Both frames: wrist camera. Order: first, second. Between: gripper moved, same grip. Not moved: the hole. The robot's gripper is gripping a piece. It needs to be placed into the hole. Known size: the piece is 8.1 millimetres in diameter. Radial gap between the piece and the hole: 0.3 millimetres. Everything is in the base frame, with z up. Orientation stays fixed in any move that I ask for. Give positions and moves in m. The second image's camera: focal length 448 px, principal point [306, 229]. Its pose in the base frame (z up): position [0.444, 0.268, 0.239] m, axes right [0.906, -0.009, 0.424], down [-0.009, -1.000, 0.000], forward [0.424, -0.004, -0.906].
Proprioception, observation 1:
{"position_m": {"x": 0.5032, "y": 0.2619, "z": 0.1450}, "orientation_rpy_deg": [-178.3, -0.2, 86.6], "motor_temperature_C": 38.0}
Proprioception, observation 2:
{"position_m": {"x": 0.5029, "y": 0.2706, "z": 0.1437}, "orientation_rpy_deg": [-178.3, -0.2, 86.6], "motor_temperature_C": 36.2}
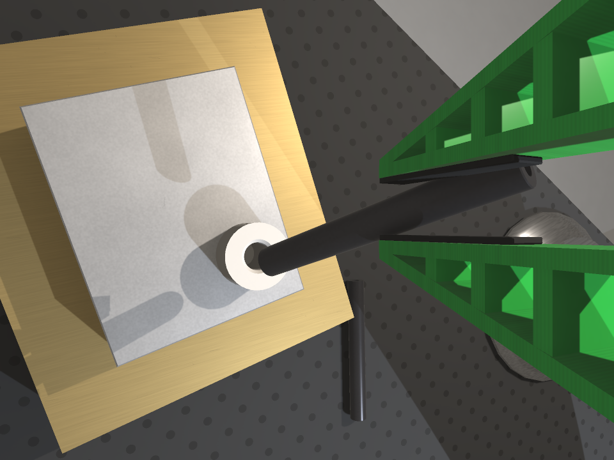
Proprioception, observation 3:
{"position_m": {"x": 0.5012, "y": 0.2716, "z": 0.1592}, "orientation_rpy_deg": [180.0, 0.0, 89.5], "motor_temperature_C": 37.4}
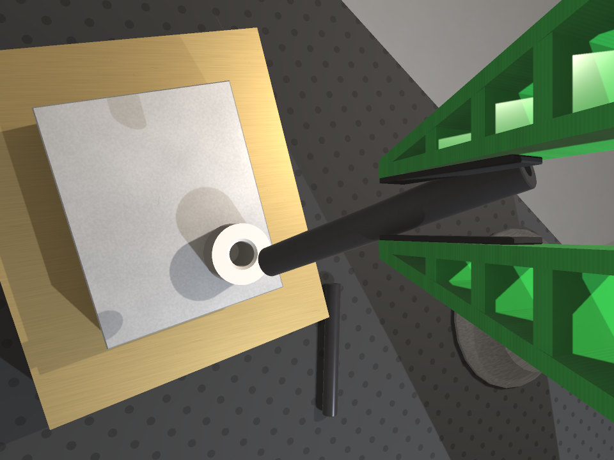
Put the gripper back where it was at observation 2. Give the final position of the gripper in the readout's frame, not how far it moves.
{"x": 0.5029, "y": 0.2706, "z": 0.1437}
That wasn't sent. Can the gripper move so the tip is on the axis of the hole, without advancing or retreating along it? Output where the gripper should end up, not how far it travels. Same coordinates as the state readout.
{"x": 0.5027, "y": 0.2722, "z": 0.1592}
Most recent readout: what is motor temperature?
37.4 C
